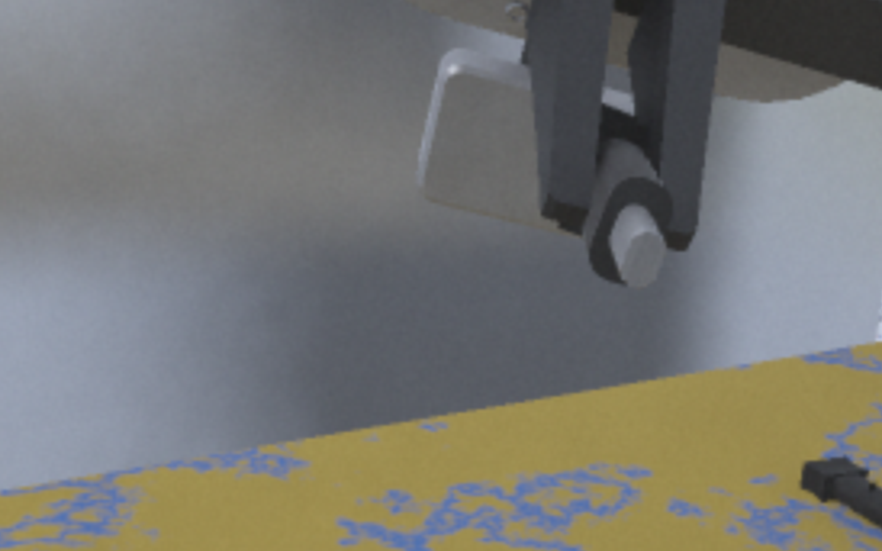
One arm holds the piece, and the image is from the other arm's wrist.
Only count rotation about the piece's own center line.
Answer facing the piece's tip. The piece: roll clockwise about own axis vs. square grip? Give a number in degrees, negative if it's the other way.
6
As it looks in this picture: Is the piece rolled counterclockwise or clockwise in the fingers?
clockwise
